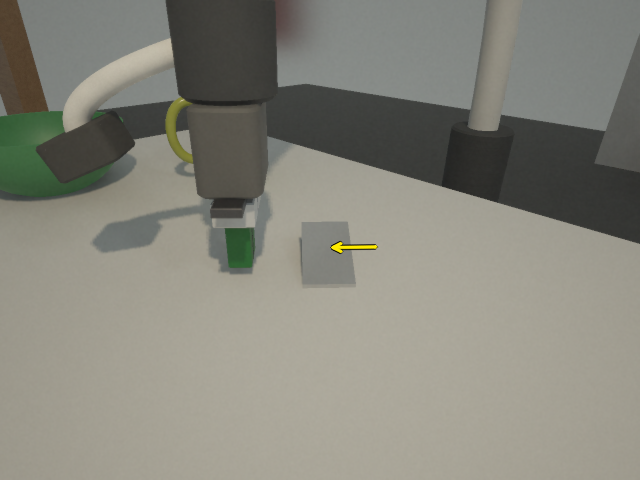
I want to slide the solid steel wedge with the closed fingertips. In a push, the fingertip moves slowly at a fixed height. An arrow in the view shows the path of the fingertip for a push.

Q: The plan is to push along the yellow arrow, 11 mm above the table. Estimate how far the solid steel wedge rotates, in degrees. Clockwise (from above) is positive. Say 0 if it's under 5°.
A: 0
